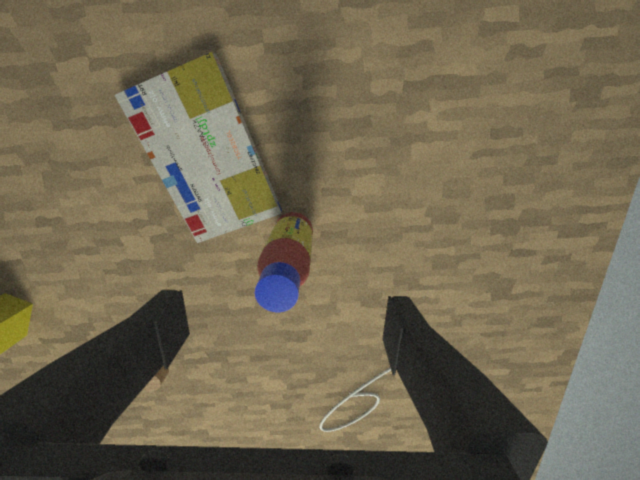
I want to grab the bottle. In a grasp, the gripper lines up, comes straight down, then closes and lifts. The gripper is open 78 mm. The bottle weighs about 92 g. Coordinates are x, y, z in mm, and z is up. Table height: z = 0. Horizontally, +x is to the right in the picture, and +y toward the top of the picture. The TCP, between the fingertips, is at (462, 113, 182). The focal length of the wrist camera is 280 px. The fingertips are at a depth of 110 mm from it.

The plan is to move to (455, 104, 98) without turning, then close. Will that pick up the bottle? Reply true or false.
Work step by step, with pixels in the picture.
Open fingertips: (233, 248) and (347, 251)
Their height above the table: 98 mm
Way in: clear.
The fingers overlap it by 22 mm from their tips.
They only catch its edge, so the first finger pushes it aside.
Answer: false
